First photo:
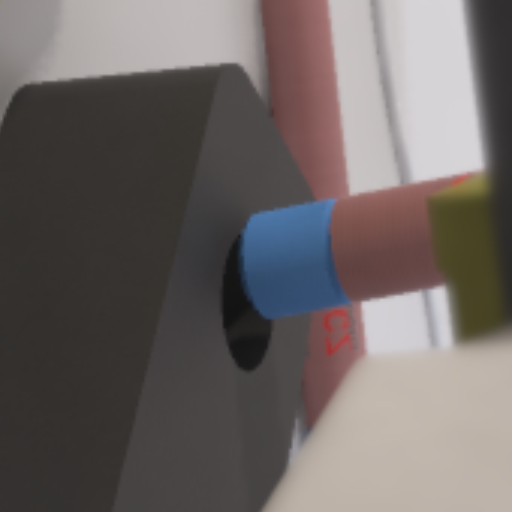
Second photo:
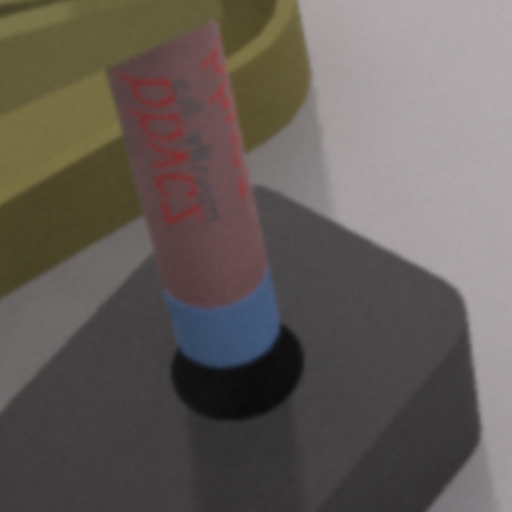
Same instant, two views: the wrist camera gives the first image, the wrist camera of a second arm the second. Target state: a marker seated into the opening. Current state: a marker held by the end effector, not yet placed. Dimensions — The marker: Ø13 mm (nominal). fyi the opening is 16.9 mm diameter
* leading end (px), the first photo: [257, 267]
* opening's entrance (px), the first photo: [249, 300]
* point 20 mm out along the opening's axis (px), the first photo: [406, 287]
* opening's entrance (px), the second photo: [237, 365]
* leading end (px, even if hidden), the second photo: [229, 332]
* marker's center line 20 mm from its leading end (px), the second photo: [202, 222]
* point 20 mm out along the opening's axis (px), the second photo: [210, 269]
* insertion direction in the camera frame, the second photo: [-0.01, 0.54, 0.84]
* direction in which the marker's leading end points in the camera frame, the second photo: [0.00, 0.62, 0.79]
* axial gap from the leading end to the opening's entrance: 1.6 mm
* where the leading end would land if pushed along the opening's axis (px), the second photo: [231, 340]
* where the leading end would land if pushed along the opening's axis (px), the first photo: [244, 268]
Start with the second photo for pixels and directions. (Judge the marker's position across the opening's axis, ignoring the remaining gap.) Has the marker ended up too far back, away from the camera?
Yes
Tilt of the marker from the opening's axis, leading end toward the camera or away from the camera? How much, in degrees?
5° toward
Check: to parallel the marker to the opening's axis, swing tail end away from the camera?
no
